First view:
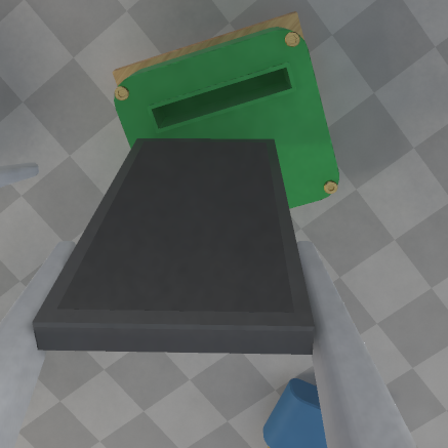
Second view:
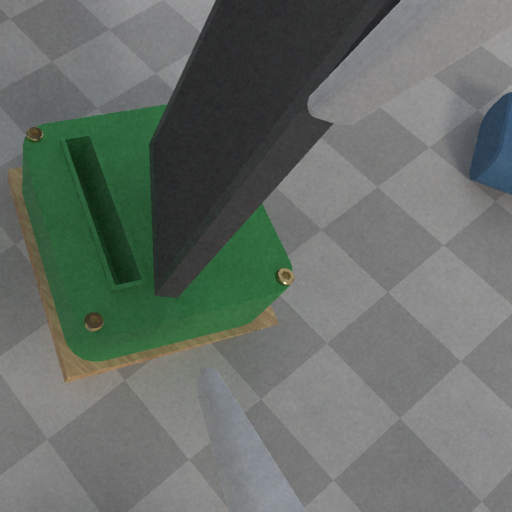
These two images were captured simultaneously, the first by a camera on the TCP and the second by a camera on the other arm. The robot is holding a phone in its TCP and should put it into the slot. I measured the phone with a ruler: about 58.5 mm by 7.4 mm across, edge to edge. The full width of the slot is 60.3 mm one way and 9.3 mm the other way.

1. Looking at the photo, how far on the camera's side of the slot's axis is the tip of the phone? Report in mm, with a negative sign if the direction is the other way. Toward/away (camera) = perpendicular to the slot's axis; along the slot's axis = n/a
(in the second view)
0.4

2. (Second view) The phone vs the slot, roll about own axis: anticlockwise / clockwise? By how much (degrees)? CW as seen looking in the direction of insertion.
clockwise, 17 degrees

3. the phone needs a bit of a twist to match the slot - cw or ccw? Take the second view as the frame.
ccw

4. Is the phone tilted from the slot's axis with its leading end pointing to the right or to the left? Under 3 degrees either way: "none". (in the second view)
left

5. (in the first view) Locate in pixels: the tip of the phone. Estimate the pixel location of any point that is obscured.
(205, 146)

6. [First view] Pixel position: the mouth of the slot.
(221, 98)

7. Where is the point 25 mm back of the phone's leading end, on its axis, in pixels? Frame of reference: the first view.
(202, 168)

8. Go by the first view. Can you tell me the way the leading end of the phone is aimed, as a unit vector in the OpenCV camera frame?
[0.02, -0.38, 0.92]

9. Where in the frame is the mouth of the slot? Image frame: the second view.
(101, 205)

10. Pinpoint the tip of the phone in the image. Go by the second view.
(161, 217)

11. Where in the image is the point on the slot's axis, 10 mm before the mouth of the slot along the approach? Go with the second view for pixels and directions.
(105, 188)

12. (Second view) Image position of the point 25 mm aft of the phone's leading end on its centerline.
(188, 173)

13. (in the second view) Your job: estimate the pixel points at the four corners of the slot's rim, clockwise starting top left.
(65, 139), (89, 135), (141, 279), (115, 285)

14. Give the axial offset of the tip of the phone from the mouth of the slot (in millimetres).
5.6 mm

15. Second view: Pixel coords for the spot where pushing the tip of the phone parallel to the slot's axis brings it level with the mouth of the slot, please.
(157, 226)

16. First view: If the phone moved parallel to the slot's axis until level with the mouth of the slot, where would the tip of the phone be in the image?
(206, 142)

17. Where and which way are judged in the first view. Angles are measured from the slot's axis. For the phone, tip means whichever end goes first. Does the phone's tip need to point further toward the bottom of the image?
Yes

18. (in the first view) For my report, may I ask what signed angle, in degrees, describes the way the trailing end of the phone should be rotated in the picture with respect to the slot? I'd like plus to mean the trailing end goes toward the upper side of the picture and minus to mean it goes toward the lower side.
+4°
